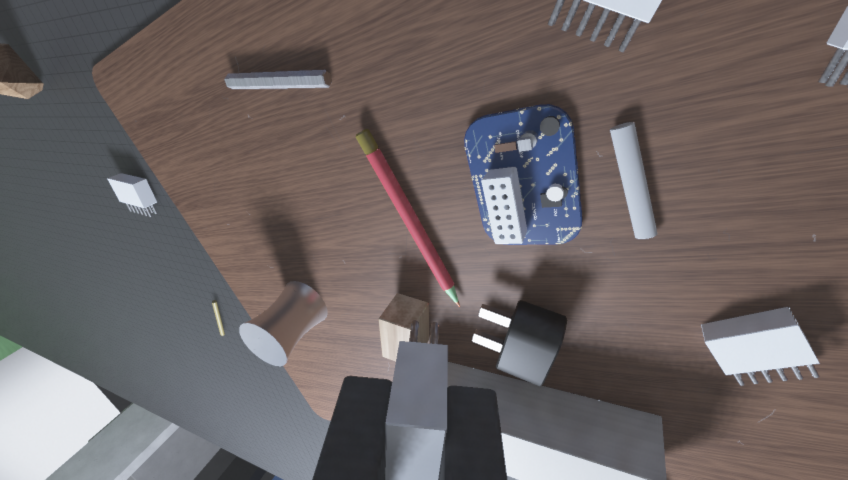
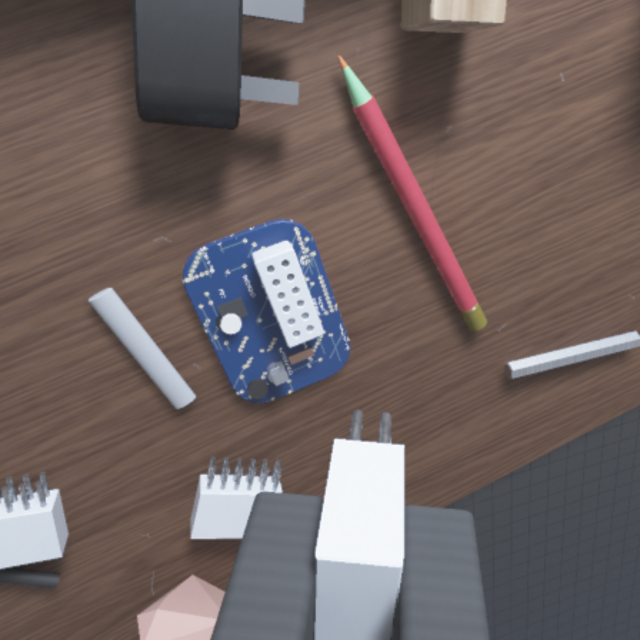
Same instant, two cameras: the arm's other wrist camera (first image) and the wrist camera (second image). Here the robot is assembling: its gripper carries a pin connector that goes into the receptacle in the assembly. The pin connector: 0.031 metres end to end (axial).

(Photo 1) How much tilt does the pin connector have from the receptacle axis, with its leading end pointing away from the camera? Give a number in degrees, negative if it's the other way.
13
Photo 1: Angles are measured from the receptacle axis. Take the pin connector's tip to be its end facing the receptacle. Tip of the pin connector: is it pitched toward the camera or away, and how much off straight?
Away, 13°
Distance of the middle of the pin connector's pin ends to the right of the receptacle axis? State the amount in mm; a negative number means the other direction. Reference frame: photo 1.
-1
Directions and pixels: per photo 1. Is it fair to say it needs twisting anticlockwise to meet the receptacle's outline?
Yes
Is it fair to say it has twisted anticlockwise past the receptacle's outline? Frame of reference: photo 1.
No
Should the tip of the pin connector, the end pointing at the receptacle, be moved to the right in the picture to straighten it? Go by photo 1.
Yes
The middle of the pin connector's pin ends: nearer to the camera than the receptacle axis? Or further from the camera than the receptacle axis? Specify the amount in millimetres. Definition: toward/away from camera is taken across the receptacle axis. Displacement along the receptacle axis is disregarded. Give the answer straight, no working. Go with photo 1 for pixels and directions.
1 mm nearer
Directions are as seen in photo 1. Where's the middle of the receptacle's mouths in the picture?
[502, 212]
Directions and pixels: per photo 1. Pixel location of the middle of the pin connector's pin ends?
[421, 359]
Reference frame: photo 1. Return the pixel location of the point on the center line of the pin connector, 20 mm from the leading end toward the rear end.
[416, 425]
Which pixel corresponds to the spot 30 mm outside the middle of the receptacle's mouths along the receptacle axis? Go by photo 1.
[483, 248]
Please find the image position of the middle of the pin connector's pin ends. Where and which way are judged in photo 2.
[367, 466]
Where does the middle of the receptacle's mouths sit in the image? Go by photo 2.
[291, 300]
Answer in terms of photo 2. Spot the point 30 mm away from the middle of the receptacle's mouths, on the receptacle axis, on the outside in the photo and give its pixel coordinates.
[307, 337]
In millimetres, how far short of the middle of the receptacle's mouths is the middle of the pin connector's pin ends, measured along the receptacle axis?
88 mm
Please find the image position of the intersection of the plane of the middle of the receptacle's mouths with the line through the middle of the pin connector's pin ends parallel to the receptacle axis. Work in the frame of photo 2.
[292, 302]
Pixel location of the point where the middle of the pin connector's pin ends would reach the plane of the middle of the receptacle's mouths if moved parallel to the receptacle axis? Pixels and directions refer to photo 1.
[501, 210]
